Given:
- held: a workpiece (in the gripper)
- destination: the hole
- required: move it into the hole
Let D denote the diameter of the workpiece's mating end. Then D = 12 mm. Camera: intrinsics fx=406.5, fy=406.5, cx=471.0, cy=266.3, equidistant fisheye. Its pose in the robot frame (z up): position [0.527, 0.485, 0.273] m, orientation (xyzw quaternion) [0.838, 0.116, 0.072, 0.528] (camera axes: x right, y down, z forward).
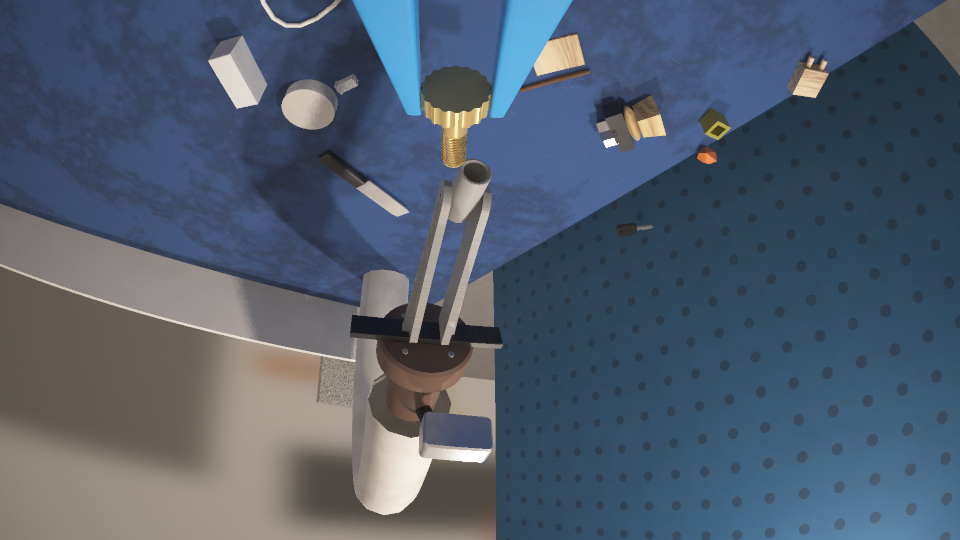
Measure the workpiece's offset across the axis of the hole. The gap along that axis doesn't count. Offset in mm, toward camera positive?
6 mm
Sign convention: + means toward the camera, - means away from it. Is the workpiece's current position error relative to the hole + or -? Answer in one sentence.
The error is +.
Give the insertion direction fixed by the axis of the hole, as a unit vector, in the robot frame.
[0.00, -1.00, -0.01]
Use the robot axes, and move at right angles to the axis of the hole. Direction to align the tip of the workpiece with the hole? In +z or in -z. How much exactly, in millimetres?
-z, 2 mm
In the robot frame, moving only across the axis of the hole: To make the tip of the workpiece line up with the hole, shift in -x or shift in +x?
+x
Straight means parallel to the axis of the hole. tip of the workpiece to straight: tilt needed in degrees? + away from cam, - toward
-7°
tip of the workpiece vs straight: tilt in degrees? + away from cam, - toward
+7°
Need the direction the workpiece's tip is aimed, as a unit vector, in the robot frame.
[0.21, -0.97, -0.06]
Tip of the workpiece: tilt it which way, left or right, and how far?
11° to the left
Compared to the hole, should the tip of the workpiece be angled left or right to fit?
Left.
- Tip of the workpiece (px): (453, 158)
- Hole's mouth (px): (475, 171)
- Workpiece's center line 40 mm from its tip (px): (455, 102)
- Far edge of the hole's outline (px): (479, 162)
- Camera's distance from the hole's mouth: 21.4 cm
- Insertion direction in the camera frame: [-0.27, 0.40, 0.87]
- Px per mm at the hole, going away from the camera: 1.4
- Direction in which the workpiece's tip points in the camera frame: [-0.06, 0.37, 0.93]
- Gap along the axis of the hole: 9 mm
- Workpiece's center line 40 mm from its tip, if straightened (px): (476, 101)
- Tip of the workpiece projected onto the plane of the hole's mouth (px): (449, 169)
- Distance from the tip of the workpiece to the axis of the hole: 14 mm
